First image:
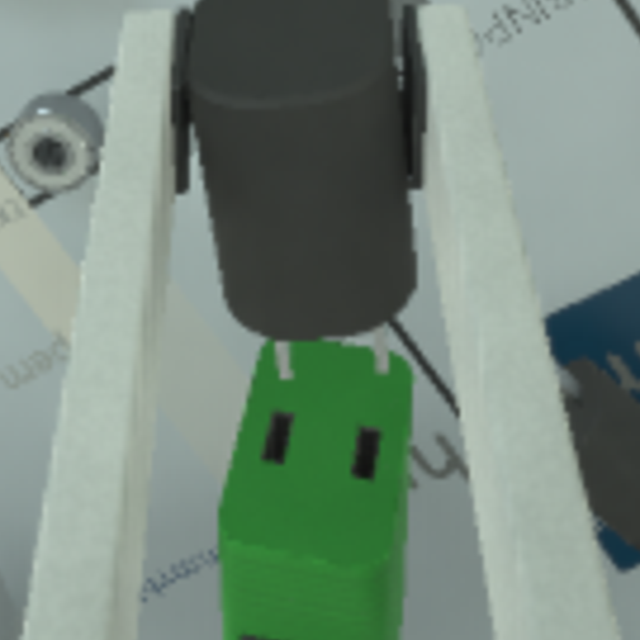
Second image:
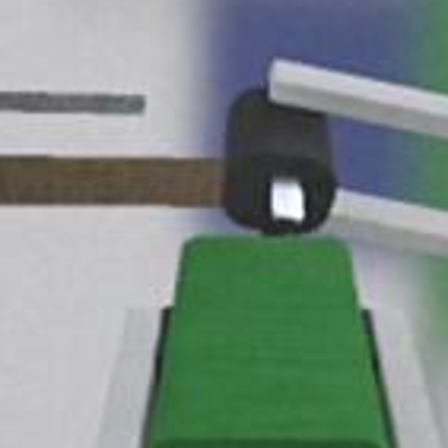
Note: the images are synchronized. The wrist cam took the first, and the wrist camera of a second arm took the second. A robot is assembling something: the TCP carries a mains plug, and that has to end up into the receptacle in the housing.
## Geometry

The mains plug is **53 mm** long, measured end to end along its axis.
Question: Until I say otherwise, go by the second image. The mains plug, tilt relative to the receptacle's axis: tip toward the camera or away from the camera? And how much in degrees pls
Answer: Away, 6°

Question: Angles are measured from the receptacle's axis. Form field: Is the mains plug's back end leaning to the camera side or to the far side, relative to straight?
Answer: The back end leans 6° to the camera side.

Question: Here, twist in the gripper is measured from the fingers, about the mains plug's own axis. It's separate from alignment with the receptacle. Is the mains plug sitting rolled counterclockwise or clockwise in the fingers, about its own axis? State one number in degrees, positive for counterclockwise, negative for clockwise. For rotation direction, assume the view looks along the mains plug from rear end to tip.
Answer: -2

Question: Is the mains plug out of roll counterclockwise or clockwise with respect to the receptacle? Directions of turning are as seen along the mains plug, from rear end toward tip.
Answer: Counterclockwise

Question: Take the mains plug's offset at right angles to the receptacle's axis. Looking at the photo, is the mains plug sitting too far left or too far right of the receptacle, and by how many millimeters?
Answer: Too far right, 3.2 mm

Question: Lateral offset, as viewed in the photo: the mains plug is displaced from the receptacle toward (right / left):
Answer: Right

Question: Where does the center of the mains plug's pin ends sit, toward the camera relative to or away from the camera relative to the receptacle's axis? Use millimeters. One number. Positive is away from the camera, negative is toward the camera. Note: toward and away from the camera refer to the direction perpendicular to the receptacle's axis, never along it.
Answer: 2.4

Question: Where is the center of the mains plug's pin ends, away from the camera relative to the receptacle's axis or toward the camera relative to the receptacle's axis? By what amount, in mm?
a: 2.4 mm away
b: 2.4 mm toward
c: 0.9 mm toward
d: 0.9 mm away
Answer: a

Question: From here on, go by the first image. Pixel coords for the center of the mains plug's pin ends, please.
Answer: (334,357)

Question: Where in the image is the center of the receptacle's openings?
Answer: (321,444)

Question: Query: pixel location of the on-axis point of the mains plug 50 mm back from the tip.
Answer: (290,43)

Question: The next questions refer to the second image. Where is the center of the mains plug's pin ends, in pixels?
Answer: (281,240)

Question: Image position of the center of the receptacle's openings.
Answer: (268,286)

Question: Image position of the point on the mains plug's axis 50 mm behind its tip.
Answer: (276,130)

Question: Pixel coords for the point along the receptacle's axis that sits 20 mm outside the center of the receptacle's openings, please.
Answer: (267,235)

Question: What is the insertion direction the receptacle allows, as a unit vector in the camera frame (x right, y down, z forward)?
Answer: [-0.01, 0.41, -0.91]

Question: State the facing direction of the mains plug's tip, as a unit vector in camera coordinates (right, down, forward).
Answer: [0.00, 0.51, -0.86]

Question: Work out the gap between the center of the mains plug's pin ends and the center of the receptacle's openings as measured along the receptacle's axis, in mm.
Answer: 21.6 mm

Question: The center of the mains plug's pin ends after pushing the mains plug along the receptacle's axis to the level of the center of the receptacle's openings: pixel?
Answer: (284,295)

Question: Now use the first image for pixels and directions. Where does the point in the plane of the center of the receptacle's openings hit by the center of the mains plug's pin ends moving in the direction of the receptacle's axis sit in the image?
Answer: (333,468)
